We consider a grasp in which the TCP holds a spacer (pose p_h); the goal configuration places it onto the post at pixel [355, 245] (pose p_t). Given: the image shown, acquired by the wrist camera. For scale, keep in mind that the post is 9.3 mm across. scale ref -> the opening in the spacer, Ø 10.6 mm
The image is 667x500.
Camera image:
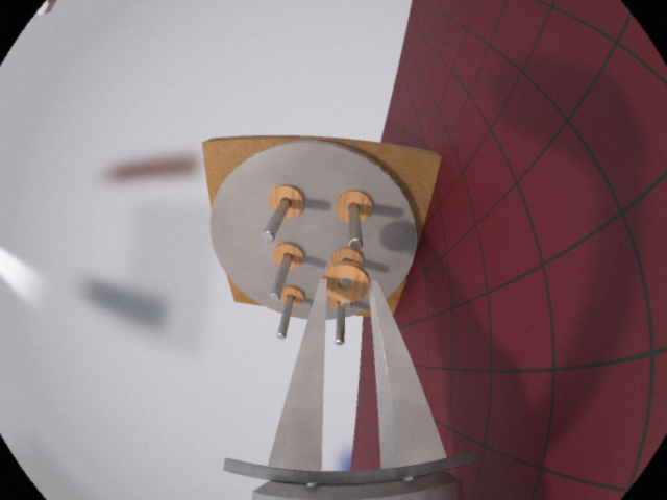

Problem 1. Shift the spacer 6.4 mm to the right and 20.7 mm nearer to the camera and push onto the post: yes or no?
No. Swing the spacer's rear end 7.4° to the right and 6.3° further from the camera, pivoting on its leading end. Then make that move, and slide it straight on.
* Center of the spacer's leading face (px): [346, 280]
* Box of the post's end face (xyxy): [350, 240, 361, 249]
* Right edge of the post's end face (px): [361, 244]
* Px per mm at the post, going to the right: 1.5
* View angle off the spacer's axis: 37.3°
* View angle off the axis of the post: 34.2°
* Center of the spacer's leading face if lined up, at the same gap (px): [356, 255]
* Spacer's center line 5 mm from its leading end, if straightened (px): [346, 285]
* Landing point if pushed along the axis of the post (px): [346, 269]
